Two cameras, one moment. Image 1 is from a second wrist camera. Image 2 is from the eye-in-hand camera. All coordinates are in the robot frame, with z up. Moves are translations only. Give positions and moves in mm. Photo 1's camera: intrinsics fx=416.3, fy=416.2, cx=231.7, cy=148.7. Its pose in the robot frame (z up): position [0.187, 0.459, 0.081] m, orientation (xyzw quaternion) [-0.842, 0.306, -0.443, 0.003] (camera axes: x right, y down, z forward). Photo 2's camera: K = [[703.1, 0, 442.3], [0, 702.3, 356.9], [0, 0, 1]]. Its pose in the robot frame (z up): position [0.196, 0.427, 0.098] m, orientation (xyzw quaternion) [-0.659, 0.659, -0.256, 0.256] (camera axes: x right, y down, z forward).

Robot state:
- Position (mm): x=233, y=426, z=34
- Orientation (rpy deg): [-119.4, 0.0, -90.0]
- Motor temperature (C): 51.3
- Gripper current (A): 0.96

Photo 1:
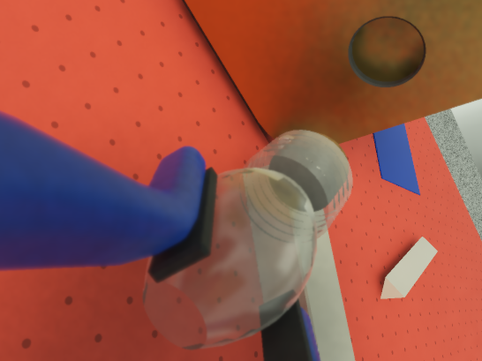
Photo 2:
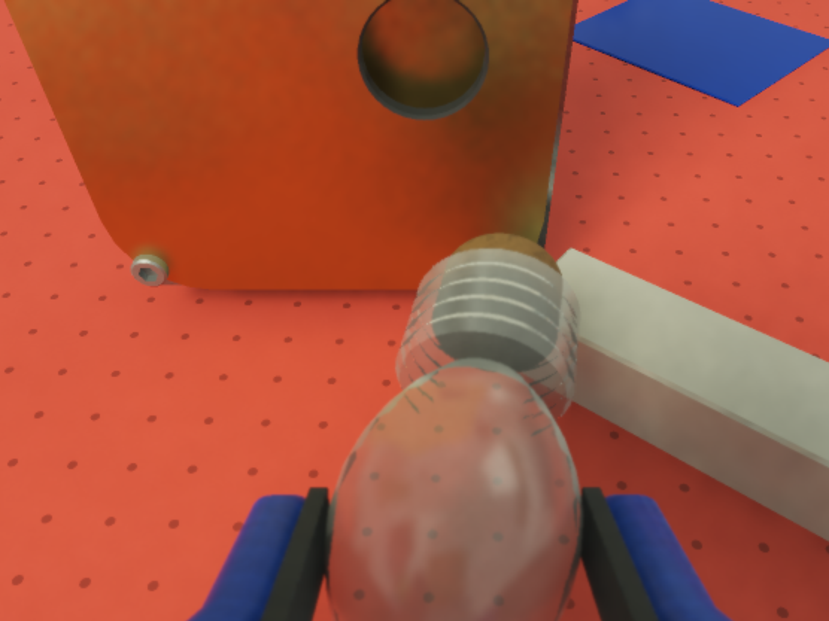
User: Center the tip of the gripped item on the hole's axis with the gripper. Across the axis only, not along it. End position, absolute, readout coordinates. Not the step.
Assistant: x=233, y=437, z=52
